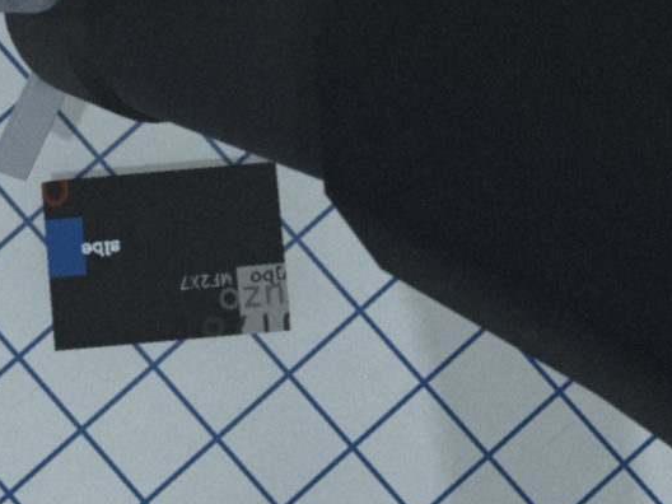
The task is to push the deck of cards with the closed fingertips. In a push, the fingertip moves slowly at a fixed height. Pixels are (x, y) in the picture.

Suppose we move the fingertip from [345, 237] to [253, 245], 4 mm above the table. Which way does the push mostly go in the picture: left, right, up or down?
left

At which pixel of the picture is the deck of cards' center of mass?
[166, 252]

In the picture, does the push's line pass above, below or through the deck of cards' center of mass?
Through it

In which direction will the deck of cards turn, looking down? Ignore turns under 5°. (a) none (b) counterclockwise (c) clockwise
a
